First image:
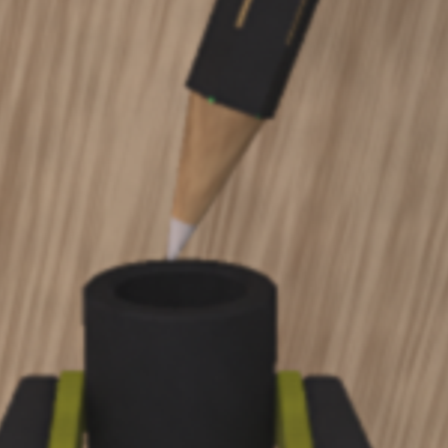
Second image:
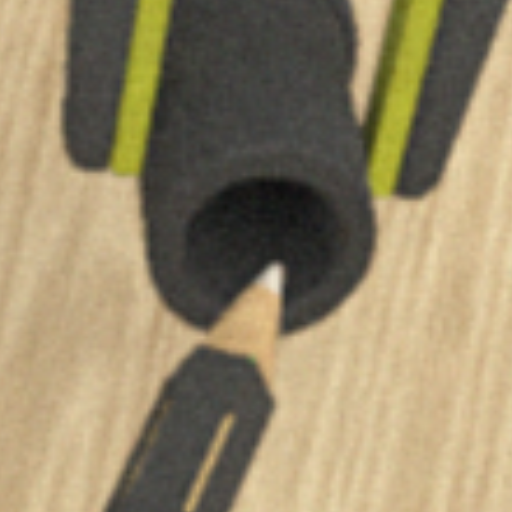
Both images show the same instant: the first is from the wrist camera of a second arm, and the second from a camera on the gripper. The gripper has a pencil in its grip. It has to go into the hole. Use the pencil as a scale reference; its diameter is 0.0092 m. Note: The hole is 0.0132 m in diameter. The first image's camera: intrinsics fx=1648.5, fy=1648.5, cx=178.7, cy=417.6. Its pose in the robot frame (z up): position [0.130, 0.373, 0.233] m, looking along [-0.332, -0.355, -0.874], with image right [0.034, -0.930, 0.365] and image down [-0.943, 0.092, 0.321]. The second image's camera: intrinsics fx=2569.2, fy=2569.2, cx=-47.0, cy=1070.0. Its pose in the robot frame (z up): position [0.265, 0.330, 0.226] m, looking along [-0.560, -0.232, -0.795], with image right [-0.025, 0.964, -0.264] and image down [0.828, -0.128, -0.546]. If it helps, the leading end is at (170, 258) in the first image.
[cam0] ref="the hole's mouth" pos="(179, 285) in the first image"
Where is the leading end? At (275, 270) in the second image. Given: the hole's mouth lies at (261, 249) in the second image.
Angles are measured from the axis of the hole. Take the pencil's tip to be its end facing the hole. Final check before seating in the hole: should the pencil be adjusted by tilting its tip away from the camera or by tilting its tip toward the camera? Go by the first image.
It should be adjusted by tilting its tip 3° away from the camera.
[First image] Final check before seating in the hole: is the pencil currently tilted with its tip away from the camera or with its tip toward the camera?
It is tilted with its tip 3° toward the camera.
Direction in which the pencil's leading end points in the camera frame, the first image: [-0.35, 0.89, 0.31]
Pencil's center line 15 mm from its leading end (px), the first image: (224, 114)
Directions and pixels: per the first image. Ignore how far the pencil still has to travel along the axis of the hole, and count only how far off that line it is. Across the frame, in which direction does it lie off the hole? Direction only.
left
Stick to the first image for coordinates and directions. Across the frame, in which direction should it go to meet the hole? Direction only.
right
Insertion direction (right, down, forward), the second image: [-0.02, -0.80, 0.60]
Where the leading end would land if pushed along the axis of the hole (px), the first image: (170, 285)
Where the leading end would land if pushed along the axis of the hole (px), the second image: (272, 249)
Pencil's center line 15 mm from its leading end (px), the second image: (225, 381)
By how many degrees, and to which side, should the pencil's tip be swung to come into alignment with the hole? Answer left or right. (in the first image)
21 degrees, right
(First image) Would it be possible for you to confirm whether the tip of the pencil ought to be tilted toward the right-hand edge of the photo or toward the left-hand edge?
It ought to be tilted toward the right-hand edge.
